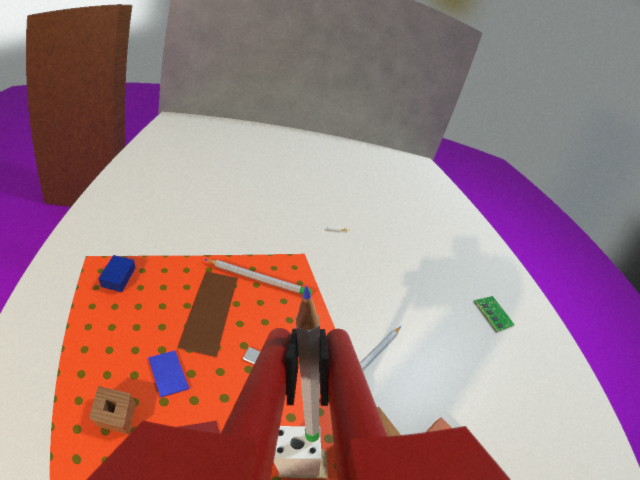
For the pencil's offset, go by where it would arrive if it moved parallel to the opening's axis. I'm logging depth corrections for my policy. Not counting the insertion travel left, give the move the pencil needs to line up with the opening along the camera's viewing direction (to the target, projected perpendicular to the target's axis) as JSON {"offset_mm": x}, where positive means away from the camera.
{"offset_mm": -4}
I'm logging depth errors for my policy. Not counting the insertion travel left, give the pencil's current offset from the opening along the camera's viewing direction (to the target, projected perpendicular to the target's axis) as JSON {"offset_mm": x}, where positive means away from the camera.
{"offset_mm": 4}
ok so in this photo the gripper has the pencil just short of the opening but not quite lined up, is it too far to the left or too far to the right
too far to the right
